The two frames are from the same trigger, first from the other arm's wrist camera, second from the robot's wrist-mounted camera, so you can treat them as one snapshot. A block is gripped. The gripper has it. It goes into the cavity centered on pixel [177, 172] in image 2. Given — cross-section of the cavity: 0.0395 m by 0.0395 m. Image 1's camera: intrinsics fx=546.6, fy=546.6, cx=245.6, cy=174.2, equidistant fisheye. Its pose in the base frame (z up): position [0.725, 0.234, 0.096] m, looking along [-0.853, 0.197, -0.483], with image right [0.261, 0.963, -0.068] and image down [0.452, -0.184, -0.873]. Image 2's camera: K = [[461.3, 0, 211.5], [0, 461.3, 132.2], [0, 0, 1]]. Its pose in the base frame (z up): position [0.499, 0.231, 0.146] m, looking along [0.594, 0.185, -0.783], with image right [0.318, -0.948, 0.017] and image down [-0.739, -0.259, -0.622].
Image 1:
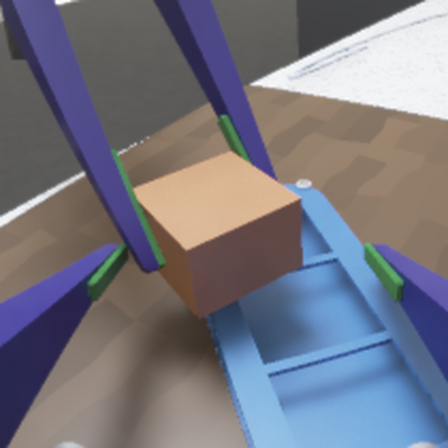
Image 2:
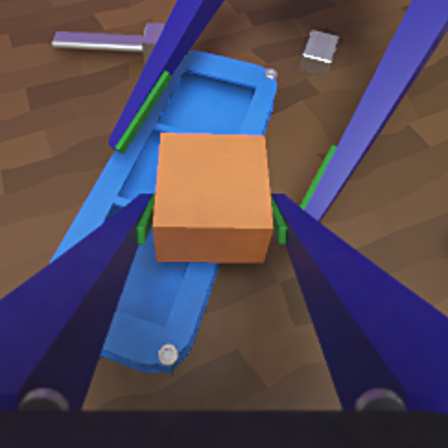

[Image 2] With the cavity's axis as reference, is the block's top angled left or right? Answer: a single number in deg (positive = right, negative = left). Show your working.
Lower end at (210, 215)
20 mm back along its center line: (212, 187)
If it were straight, that would be at (211, 188)
The difference has a component of 1.3 px right
At about 2.8 px/mm, that's 1.3 / 2.8 = 0.5 mm
Its top leans asin(0.5 / 20) = 1° that way, so its lower end points left
Final answer: 1
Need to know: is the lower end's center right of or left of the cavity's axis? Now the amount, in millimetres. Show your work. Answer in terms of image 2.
Lower end at (210, 215), cavity at (177, 172)
Gap along the axis ≈ 9.8 mm
Pushed straight in, it lands at (209, 226)
Its miss has a component of 31.2 px right
Scale that way ≈ 2.36 px/mm
Offset = 31.2 / 2.36 = 13.2 mm
Final answer: 13.2 mm right
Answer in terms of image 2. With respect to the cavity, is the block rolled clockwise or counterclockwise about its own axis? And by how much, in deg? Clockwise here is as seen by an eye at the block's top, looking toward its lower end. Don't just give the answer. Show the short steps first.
Across its lower end, its midline runs from (160, 214) to (259, 216)
Matched to the cavity, that would run from (164, 200) to (258, 230)
So it's rolled about 19° counterclockwise
Final answer: 19° counterclockwise
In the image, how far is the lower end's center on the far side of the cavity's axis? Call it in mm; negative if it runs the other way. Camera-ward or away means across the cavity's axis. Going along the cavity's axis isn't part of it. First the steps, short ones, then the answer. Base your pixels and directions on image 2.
Image 2: lower end at (210, 215), cavity at (177, 172)
Image 1: lower end at (220, 260), cavity at (304, 306)
Let g be the gap along the axis, d the offset away from image 2's camera, and s the offset to the right in image 2
s ≈ 13.3 mm
In image 2 it looks -17.8 mm out along the axis: 0.56 g + 0.83 d - 0.05 s = -17.8
In image 1 it looks 15.1 mm out along the axis: 0.73 g - 0.51 d - 0.45 s = 15.1
Solving: g = 9.8 mm, d = -27.3 mm
Final answer: -27.3
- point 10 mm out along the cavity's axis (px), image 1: (304, 282)
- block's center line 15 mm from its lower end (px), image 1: (215, 224)
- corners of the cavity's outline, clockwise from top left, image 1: (230, 282), (337, 257), (387, 330), (263, 365)
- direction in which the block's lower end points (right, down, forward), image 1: [0.07, 0.86, 0.51]
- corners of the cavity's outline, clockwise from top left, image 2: (153, 127), (232, 150), (204, 223), (116, 195)
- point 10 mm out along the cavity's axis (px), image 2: (176, 159)
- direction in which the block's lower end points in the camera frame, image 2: [-0.04, 0.64, 0.77]
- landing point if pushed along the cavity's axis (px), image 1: (222, 282)
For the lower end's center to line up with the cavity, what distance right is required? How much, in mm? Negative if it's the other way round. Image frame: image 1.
26.6
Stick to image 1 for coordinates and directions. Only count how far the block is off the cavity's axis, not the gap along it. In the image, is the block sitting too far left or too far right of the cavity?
Left
